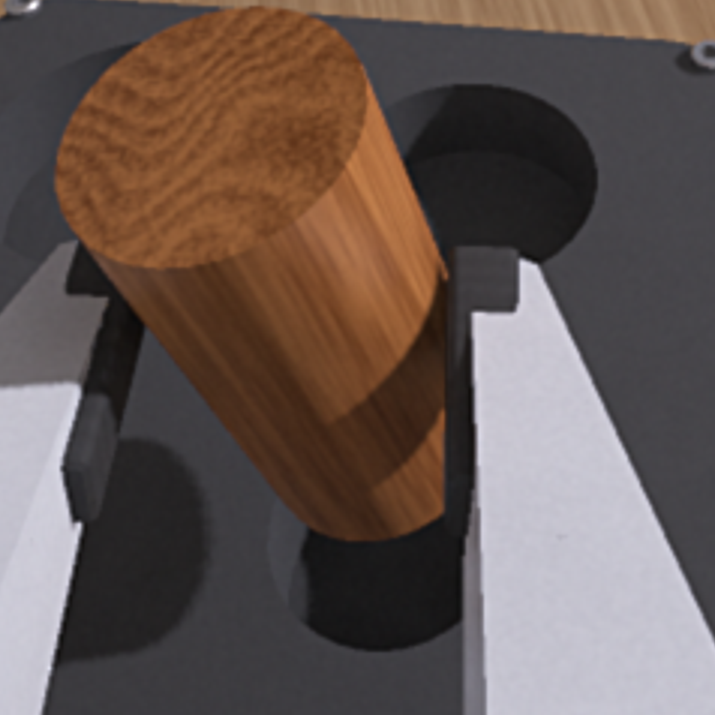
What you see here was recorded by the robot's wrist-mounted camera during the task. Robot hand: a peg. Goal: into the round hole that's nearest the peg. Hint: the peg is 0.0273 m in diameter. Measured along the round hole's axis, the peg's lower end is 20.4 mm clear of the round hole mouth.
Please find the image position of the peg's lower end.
[378, 419]

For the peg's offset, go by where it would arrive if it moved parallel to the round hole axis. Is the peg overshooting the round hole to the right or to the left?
right

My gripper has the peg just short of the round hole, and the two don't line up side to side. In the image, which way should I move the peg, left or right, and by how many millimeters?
Left, 1.3 mm

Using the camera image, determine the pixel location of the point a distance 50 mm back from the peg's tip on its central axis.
[233, 166]

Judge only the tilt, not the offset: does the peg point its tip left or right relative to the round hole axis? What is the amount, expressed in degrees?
right, 9.5 degrees

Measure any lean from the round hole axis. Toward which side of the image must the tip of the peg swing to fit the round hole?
Left

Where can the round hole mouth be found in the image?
[387, 525]

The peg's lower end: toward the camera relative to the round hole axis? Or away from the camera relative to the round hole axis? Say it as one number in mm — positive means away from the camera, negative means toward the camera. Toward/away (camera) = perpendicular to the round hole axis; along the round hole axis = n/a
2.1

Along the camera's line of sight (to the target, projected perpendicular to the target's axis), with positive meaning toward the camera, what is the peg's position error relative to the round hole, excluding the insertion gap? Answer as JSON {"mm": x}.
{"mm": -2.1}

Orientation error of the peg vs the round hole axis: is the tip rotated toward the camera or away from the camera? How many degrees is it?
away, 3.0 degrees

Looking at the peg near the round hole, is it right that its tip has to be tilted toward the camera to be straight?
Yes

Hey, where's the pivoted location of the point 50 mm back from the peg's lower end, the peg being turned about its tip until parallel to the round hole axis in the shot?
[321, 120]

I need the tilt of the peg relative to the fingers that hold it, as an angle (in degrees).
80.7 degrees

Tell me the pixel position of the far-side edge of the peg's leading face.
[357, 319]

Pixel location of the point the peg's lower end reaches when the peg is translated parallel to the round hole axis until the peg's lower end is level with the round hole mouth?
[394, 506]

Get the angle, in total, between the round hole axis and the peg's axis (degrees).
10.0 degrees
